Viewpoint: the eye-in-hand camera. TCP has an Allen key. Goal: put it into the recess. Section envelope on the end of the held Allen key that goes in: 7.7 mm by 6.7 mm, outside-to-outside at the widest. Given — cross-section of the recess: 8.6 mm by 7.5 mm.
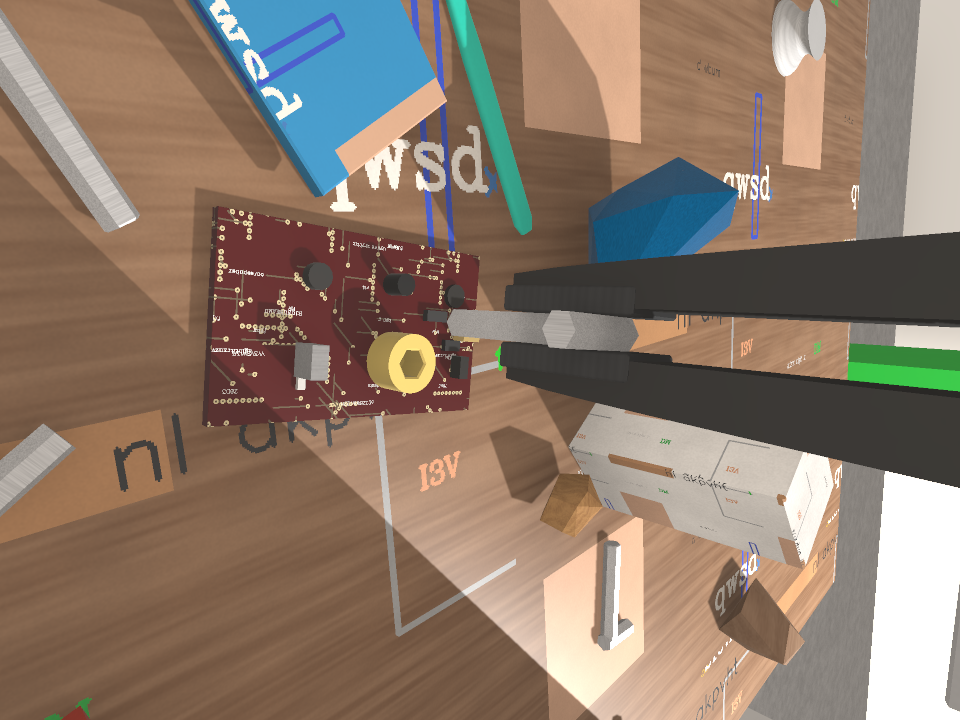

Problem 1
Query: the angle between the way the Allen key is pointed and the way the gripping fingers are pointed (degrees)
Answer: 2°

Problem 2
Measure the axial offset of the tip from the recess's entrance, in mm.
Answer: 17.6 mm

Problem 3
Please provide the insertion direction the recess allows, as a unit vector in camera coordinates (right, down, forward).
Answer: [-0.71, -0.09, 0.70]

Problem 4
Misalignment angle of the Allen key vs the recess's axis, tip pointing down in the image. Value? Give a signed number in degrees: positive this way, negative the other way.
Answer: 0

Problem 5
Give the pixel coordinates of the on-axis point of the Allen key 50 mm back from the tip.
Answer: (624, 334)

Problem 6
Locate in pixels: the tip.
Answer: (457, 322)

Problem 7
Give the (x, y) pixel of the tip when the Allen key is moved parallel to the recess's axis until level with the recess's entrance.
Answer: (414, 319)

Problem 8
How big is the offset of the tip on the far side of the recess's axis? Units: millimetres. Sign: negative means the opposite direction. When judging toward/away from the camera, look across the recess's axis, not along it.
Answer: -1.4

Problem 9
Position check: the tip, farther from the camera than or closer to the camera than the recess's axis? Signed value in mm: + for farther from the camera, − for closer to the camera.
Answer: -1.4

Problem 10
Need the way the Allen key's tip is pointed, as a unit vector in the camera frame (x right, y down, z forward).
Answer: [-0.68, -0.09, 0.73]

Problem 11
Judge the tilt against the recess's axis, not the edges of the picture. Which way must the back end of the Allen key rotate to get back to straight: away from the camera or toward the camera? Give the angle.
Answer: Away from the camera, 2°

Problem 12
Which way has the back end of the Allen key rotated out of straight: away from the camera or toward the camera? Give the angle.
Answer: Toward the camera, 2°

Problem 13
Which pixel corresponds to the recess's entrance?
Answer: (412, 363)

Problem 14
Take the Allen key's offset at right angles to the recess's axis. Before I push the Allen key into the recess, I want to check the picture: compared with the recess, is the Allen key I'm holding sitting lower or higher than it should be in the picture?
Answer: higher

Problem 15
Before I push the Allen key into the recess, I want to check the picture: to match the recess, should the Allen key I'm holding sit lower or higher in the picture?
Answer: lower
